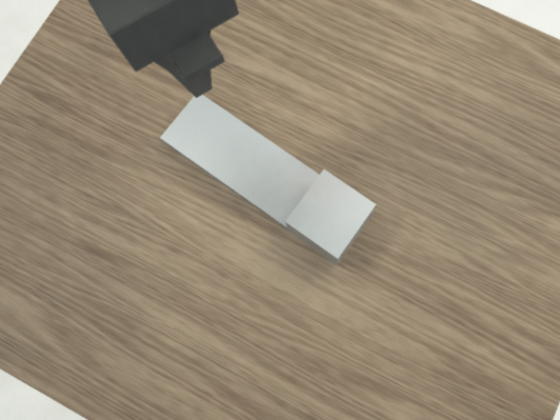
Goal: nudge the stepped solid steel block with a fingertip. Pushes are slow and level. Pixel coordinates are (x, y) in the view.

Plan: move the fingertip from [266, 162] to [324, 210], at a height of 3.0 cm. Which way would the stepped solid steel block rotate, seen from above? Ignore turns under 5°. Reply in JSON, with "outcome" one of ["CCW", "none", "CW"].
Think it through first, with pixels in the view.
In the view, it goes mostly right.
The center of mass is at [285, 188]. Projected to the push's height, it's at [283, 181].
The push's line passes through the center of mass.
Pushing right, through the center of mass, slides it with almost no turn.
Answer: {"outcome": "none"}
